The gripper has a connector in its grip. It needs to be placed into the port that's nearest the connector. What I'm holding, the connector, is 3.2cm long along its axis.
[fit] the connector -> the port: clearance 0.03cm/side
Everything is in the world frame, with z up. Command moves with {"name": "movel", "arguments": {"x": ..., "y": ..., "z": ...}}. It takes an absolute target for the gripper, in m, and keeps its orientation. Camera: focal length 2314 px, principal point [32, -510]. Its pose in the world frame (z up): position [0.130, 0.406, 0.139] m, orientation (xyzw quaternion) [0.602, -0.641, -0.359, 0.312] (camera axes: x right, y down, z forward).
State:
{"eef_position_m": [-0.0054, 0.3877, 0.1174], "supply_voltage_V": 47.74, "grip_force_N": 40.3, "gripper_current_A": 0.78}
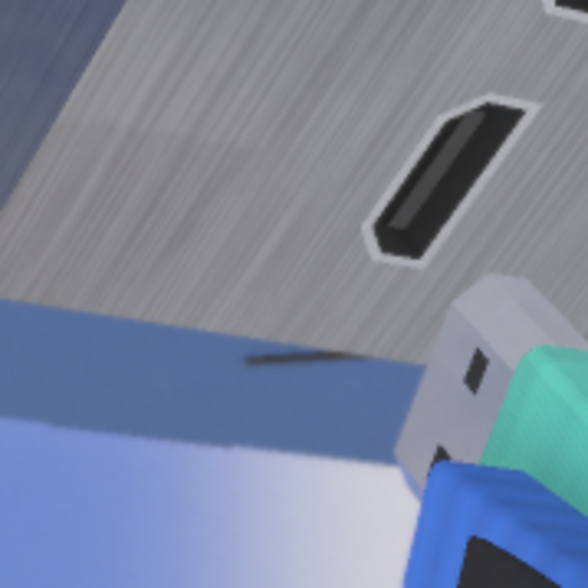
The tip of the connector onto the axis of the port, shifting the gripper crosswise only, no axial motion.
{"name": "movel", "arguments": {"x": -0.0084, "y": 0.3831, "z": 0.1175}}
